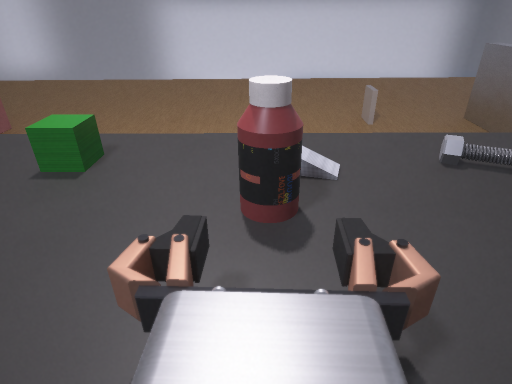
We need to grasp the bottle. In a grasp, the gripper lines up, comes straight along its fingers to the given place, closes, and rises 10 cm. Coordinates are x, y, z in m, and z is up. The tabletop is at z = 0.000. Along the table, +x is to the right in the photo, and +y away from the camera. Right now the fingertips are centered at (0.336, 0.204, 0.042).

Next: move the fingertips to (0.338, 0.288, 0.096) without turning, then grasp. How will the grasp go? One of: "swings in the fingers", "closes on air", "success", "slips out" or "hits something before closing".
slips out

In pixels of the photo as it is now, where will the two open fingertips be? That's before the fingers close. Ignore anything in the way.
(221, 82) and (318, 82)
